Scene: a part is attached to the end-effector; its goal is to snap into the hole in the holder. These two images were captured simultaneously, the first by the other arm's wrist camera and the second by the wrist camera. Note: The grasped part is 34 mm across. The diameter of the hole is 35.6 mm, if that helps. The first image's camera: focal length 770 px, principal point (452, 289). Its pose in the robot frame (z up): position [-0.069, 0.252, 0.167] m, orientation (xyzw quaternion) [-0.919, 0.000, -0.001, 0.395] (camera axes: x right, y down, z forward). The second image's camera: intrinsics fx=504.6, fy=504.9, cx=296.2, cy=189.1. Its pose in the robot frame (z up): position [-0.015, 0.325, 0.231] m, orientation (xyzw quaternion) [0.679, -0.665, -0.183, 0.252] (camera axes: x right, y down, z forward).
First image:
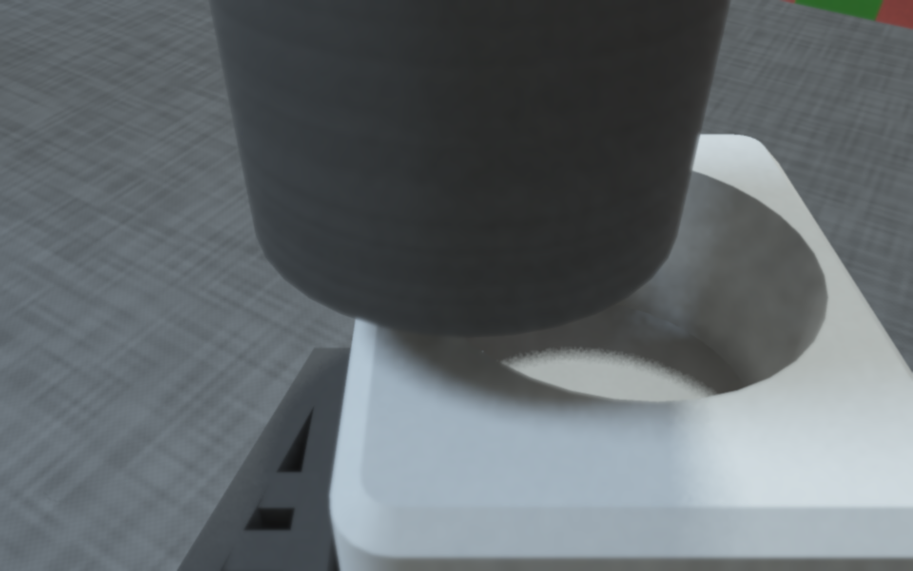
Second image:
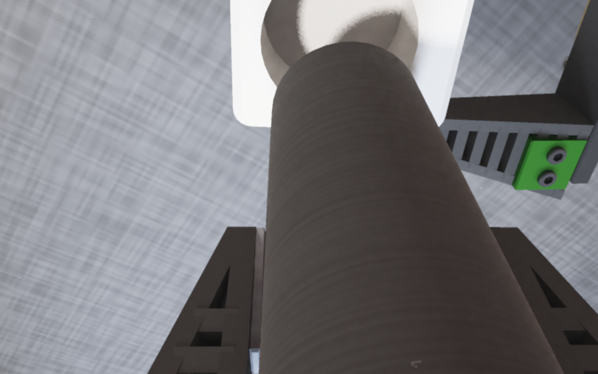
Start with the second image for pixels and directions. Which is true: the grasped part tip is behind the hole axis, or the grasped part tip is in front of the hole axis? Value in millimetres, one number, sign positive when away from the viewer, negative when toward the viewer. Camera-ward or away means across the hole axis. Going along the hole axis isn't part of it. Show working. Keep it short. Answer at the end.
The second image: tip at (345, 114), hole at (339, 43)
The first image: tip at (465, 194), hole at (617, 253)
Let g be the gap along the axis, d the offset away from the second image's camera, and s the offset to the right in the second image
s ≈ -2.1 mm
In the second image it looks 15.5 mm out along the axis: 0.35 g + 0.94 d + 0.02 s = 15.5
In the first image it looks 2.9 mm out along the axis: 0.81 g - 0.32 d - 0.49 s = 2.9
Solving: g = 7.7 mm, d = 13.7 mm
Final answer: 13.7
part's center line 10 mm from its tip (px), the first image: (467, 79)
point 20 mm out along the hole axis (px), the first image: (653, 35)
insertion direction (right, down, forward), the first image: [0.00, 0.77, 0.64]
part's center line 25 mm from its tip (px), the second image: (358, 175)
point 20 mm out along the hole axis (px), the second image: (348, 79)
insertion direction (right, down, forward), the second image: [-0.02, -0.59, 0.81]
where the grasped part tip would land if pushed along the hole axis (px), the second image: (342, 99)
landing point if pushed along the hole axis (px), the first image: (464, 268)
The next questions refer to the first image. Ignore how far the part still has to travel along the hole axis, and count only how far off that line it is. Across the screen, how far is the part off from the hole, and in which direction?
13.3 mm to the left
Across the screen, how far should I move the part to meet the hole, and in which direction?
13.3 mm to the right
